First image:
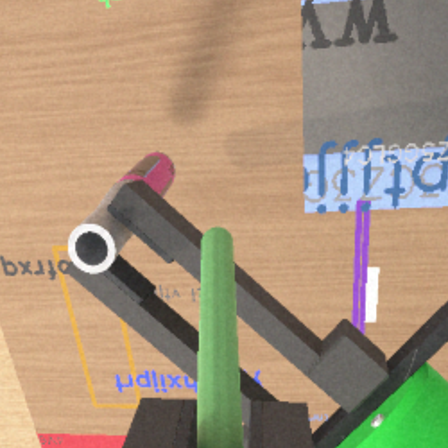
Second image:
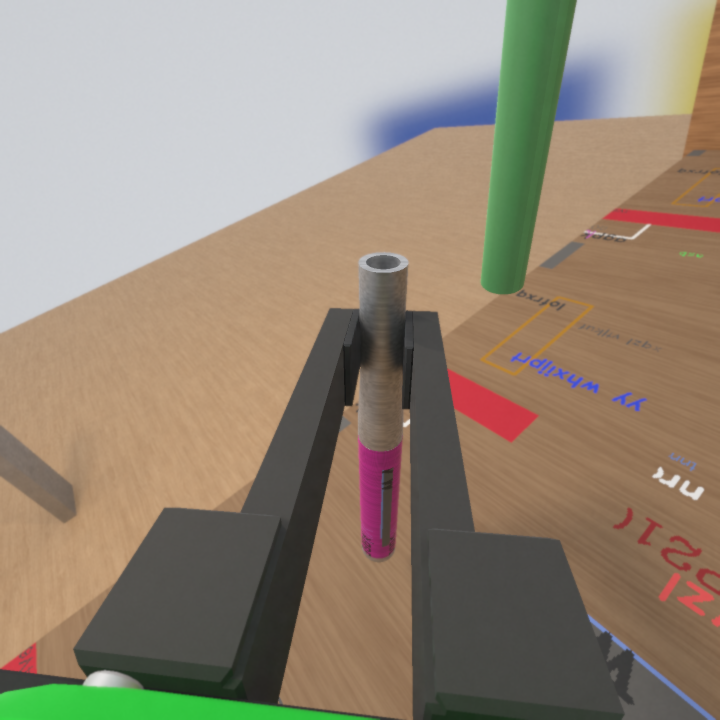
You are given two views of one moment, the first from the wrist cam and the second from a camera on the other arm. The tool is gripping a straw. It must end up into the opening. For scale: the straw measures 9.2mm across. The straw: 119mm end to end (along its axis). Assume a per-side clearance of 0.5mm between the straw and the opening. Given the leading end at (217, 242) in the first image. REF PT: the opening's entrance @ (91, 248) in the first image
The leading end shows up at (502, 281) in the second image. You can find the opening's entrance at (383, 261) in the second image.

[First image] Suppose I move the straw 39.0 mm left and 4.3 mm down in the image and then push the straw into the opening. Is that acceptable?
Not yet. Tilt the straw's rear end 3.5 degrees left and 10.2 degrees up in the image, pivoting on its leading end. Then make that move, and push it straight in.
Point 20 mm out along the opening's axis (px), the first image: (77, 265)
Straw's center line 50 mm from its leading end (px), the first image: (218, 328)
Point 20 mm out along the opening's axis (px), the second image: (384, 190)
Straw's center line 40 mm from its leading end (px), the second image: (532, 61)
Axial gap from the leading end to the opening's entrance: 8.1 mm
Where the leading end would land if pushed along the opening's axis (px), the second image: (495, 313)
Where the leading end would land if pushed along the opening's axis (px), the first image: (218, 236)

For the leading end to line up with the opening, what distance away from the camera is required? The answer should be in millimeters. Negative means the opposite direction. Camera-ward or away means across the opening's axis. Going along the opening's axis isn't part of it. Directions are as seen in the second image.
25.4

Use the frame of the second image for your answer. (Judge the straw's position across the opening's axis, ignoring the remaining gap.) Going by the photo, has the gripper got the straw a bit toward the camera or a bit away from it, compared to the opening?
A bit toward the camera, 25.4 mm.
